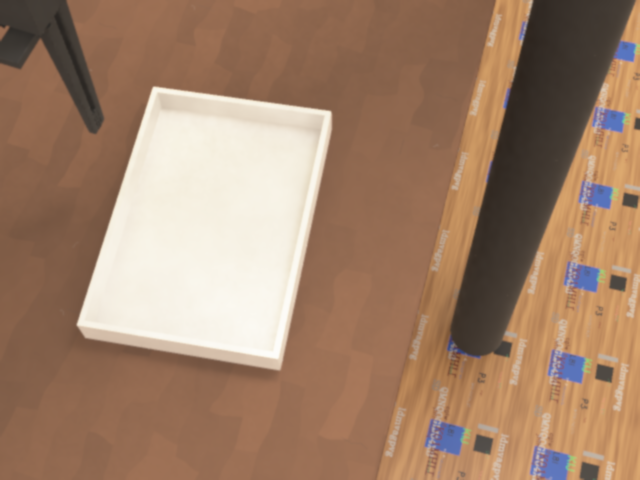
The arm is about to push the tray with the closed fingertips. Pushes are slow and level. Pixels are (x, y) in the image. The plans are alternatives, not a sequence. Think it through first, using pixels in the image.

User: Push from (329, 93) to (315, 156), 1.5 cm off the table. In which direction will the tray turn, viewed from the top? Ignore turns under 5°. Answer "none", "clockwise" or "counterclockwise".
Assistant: Center of mass: (213, 223)
Looking along the push, its line passes 6.4 cm left of the center of mass.
Pushing on the left turns it clockwise.
Answer: clockwise

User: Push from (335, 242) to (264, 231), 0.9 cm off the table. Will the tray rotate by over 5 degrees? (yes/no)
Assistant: Center of mass: (213, 223)
Looking along the push, its line passes 0.1 cm left of the center of mass.
That leaves almost no lever to turn it.
Answer: no

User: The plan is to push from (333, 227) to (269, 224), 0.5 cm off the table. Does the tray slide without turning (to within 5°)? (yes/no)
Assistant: Center of mass: (213, 223)
Looking along the push, its line passes 0.3 cm right of the center of mass.
That leaves almost no lever to turn it.
Answer: yes

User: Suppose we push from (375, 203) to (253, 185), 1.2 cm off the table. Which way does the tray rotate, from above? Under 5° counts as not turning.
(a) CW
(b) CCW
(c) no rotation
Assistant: Center of mass: (213, 223)
Looking along the push, its line passes 3.4 cm right of the center of mass.
Pushing on the right turns it counterclockwise.
Answer: b

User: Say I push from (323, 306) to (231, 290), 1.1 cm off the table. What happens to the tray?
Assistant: Center of mass: (213, 223)
Looking along the push, its line passes 5.2 cm left of the center of mass.
Pushing on the left turns it clockwise.
Answer: It slides, and turns clockwise by about 15° (seen from above).

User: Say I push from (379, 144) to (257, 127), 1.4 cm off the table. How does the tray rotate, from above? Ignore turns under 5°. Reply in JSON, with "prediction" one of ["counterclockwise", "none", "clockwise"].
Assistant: Center of mass: (213, 223)
Looking along the push, its line passes 8.3 cm right of the center of mass.
Pushing on the right turns it counterclockwise.
Answer: {"prediction": "counterclockwise"}
